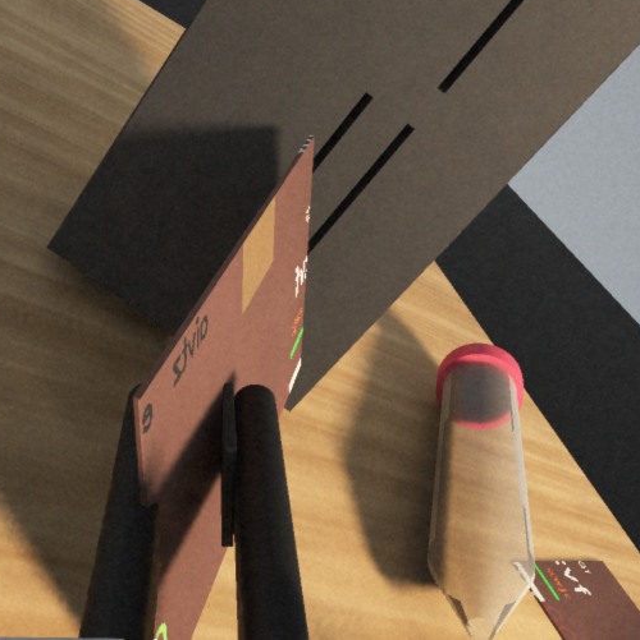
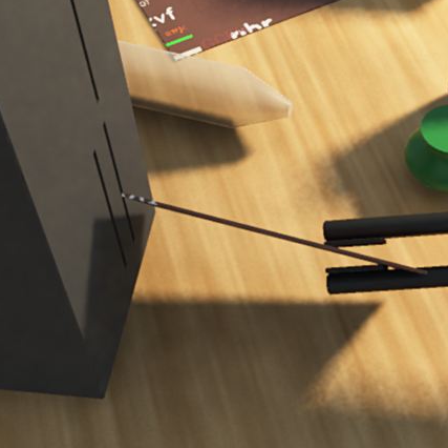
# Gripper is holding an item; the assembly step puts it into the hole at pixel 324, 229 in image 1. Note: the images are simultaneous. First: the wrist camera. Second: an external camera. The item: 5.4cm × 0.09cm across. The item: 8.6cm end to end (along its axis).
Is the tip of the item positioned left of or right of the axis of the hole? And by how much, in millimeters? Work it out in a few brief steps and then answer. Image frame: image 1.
Leading end at [305, 259], hole at [324, 229]
Gap along the axis ≈ 4.9 mm
Pushed straight in, it lands at [306, 250]
Its miss has a component of 16.1 px left
Scale that way ≈ 4.71 px/mm
Offset = 16.1 / 4.71 = 3.4 mm
=> 3.4 mm left
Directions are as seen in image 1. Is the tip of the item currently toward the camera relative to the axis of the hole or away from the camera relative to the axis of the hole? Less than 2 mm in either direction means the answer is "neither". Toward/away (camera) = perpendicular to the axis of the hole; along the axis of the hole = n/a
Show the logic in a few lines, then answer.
Image 1: leading end at [305, 259], hole at [324, 229]
Image 2: leading end at [139, 200], hole at [120, 185]
Let g be the gap along the axis, d the offset away from image 1's camera, and s the offset to the right in image 1
s ≈ -3.4 mm
In image 1 it looks 6.5 mm out along the axis: 0.36 g + 0.93 d + 0.03 s = 6.5
In image 2 it looks 6.1 mm out along the axis: 0.96 g + 0.27 d + 0.02 s = 6.1
Solving: g = 5.0 mm, d = 5.2 mm
=> Away
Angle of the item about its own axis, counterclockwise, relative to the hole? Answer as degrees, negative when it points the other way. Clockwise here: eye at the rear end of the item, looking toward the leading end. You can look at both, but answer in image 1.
34
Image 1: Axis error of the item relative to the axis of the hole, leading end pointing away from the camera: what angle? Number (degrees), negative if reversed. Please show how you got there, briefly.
Leading end at [305, 259]
50 mm back along its center line: [236, 400]
If it were straight, that would be at [290, 388]
The difference has a component of 20.2 px away from the camera
At about 5.41 px/mm, that's 20.2 / 5.41 = 3.7 mm
Its rear end leans asin(3.7 / 50) = 4° that way, so its leading end points toward the camera
=> -4
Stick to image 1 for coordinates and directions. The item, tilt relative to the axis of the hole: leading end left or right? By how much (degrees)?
10° right
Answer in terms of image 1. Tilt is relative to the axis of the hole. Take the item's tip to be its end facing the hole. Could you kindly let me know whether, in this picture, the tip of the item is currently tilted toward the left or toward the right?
The tip is tilted toward the right.
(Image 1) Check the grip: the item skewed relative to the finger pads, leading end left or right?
Right
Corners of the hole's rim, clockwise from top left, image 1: [405, 125], [413, 130], [253, 319], [246, 314]
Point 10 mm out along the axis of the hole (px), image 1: [322, 247]
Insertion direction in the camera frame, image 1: [0.15, -0.44, 0.89]
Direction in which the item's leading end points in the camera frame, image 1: [0.32, -0.48, 0.82]
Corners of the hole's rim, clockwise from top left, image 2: [104, 121], [134, 237], [133, 242], [103, 126]
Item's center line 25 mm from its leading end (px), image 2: [219, 220]
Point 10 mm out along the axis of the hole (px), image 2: [153, 188]
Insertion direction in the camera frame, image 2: [-0.99, -0.07, 0.08]
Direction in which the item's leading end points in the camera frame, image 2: [-0.97, -0.24, 0.03]
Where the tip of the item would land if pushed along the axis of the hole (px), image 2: [123, 198]
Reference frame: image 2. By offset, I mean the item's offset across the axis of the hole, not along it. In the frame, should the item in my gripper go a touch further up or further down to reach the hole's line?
up
